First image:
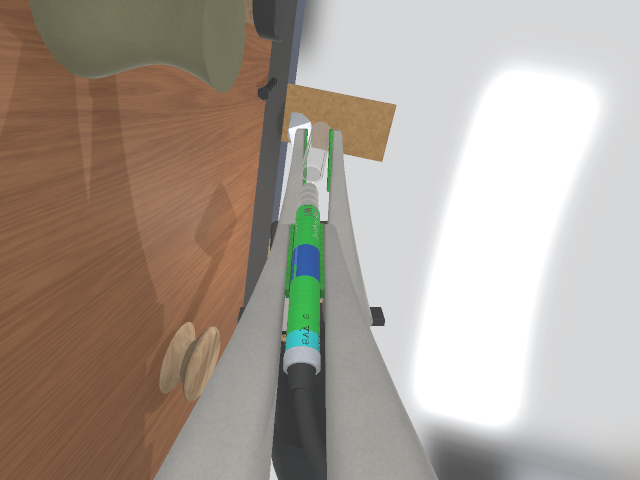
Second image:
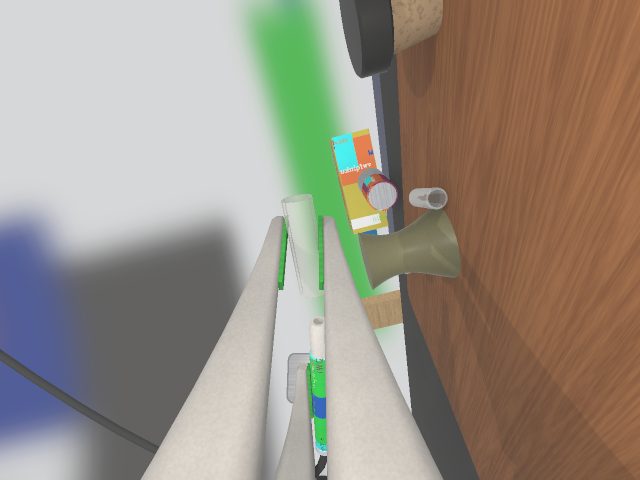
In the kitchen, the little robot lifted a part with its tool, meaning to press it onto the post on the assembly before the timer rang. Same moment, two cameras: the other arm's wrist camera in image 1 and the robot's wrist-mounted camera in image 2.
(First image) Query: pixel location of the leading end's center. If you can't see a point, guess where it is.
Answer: (311, 174)

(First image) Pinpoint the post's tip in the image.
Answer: (309, 189)

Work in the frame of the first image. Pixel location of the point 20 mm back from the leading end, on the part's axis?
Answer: (317, 149)

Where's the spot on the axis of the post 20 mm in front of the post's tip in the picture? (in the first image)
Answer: (309, 165)

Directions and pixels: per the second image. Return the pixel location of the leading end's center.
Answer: (314, 291)

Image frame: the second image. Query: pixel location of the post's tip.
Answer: (318, 321)

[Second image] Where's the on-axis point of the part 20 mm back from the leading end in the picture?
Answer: (305, 243)

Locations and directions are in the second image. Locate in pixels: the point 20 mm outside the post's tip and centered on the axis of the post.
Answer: (316, 281)

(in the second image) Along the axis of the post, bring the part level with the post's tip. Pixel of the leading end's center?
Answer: (316, 326)

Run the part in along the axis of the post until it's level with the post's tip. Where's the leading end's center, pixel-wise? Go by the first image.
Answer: (310, 195)

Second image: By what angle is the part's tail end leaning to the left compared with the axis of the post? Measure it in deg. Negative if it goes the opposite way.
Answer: 7

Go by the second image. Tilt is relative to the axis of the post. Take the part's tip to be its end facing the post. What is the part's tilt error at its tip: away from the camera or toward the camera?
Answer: The tip is off by 8° toward the camera.

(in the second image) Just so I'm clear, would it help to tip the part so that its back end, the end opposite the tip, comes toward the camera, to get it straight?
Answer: Yes

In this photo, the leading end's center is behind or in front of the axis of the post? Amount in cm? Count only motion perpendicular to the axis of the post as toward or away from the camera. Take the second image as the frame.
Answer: 0.3 cm in front

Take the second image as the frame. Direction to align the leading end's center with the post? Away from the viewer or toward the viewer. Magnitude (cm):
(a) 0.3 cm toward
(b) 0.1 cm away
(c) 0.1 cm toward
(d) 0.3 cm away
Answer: d

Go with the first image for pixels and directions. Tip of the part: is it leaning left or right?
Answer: Left.

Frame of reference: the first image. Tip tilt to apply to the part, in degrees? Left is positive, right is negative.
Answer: -7°

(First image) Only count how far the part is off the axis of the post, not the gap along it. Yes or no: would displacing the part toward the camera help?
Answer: Yes
